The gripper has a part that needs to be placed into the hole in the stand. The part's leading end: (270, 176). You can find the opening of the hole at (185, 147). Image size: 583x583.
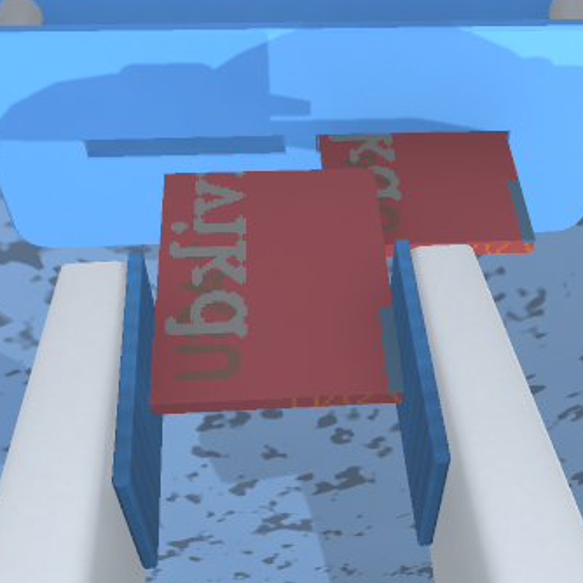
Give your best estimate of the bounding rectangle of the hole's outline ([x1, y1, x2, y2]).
[83, 136, 284, 158]
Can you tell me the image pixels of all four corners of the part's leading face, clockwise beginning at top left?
(164, 172), (373, 166), (372, 180), (167, 186)
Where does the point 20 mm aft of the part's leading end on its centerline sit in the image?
(275, 307)
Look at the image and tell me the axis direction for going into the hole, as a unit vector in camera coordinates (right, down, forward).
[-0.09, -0.80, 0.59]
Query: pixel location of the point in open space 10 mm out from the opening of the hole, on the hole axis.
(183, 202)
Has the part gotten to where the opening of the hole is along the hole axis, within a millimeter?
no
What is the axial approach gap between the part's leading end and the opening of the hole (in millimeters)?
10.4
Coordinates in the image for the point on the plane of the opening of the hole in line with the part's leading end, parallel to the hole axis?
(268, 119)
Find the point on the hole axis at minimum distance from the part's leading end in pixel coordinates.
(183, 204)
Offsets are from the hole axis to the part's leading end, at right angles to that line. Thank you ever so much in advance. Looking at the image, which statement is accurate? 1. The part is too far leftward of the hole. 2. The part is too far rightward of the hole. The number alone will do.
2
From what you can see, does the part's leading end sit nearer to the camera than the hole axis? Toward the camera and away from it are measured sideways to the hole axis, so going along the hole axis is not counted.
yes
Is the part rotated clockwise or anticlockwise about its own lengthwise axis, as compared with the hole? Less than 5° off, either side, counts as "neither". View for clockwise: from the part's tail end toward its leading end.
neither
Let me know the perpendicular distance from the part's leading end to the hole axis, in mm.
11.3
